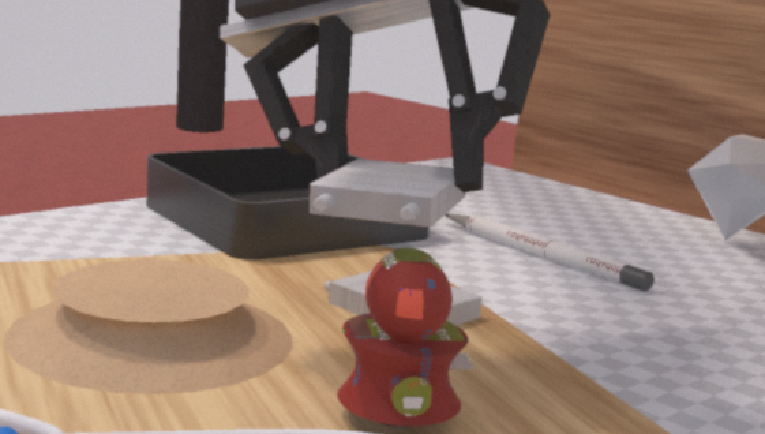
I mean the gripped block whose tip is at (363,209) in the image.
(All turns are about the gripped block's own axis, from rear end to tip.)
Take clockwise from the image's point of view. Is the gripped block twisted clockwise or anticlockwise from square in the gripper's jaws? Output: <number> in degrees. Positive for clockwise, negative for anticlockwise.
15

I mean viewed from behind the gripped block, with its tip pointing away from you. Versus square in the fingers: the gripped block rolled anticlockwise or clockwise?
anticlockwise
